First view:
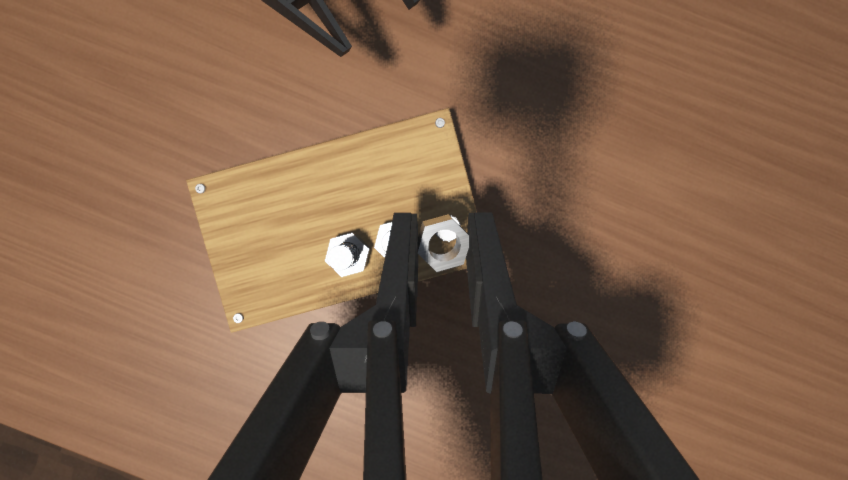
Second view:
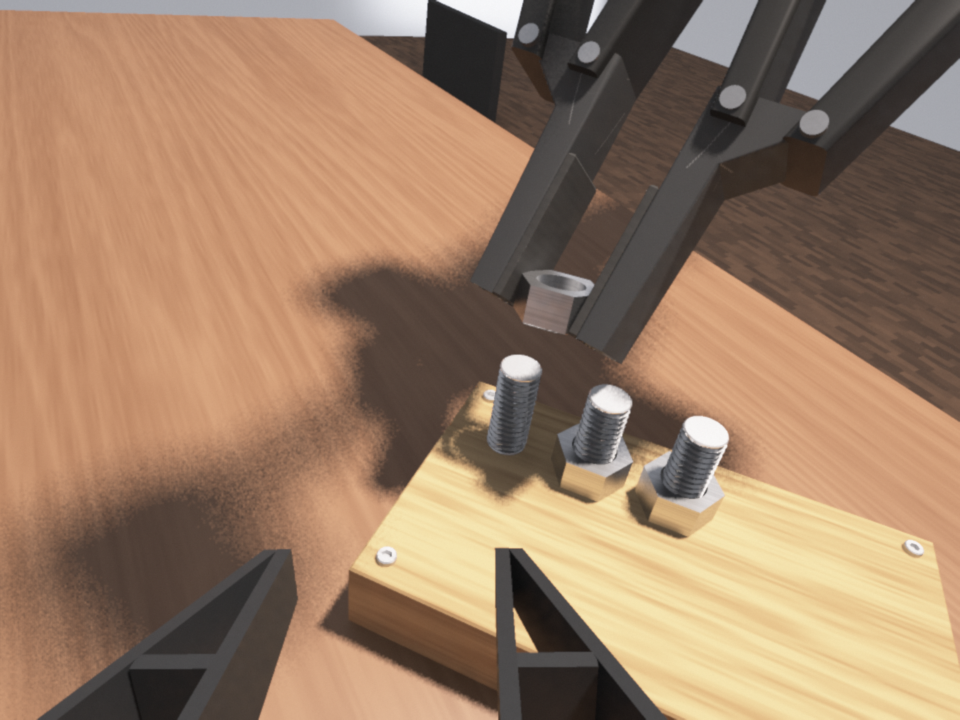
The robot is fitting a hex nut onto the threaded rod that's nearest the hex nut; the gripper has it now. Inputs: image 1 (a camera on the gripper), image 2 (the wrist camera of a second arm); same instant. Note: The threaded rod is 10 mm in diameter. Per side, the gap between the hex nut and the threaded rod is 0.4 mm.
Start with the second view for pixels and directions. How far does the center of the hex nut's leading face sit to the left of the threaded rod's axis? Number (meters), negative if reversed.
-0.0046
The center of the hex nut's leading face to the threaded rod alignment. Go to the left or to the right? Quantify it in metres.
0.0046 m left
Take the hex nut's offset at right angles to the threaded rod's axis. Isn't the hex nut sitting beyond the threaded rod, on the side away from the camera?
Yes
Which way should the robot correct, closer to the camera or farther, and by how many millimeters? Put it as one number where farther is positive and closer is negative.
-1.9 mm
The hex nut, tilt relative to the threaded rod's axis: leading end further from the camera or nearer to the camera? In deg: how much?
14° nearer
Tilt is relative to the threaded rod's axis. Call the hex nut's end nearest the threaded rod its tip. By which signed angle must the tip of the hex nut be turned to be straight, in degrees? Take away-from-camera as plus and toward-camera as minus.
+14°
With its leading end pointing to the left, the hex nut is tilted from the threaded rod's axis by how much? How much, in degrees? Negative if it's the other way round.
+1
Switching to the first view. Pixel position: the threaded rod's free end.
(448, 228)
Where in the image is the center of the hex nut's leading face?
(440, 239)
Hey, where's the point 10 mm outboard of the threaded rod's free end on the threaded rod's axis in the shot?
(449, 228)
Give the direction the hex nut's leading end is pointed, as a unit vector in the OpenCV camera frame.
[-0.10, -0.25, 0.96]
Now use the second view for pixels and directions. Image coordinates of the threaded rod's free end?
(521, 366)
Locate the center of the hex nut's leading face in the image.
(552, 319)
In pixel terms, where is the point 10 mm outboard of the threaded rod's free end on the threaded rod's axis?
(528, 330)
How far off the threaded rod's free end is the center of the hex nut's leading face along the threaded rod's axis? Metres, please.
0.0130 m
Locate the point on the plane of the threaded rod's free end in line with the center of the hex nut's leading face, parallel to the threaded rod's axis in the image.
(542, 366)
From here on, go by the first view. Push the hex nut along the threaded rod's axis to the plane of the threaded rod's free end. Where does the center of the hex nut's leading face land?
(439, 238)
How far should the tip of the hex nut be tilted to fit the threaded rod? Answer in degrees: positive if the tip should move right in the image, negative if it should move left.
+5°
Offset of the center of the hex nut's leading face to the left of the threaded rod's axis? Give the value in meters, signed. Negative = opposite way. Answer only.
+0.0033
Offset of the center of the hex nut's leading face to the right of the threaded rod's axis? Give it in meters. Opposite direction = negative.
-0.0033
